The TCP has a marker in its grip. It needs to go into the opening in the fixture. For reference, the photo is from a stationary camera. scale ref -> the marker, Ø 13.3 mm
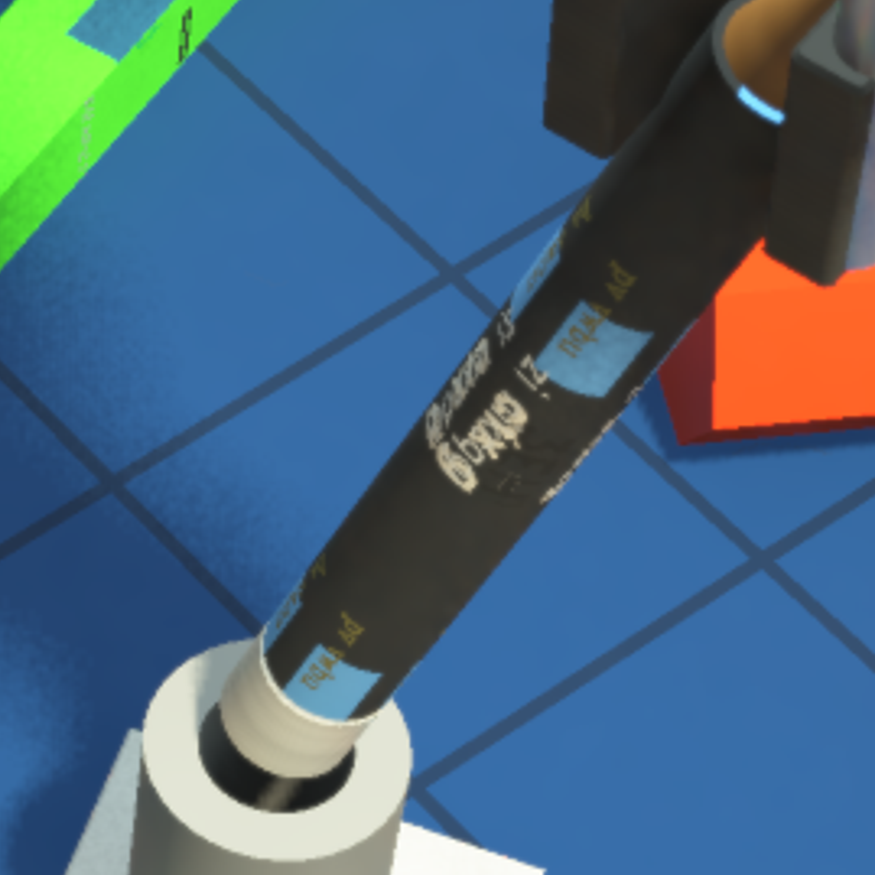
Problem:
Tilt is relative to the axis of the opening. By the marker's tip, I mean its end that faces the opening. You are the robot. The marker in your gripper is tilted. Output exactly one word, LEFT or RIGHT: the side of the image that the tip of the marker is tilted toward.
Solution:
LEFT

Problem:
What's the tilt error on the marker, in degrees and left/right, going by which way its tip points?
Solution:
16° left

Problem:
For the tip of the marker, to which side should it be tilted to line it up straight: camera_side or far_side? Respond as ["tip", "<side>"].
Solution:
["tip", "camera_side"]

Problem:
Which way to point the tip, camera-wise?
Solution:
Toward the camera.

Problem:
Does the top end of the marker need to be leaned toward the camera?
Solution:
No
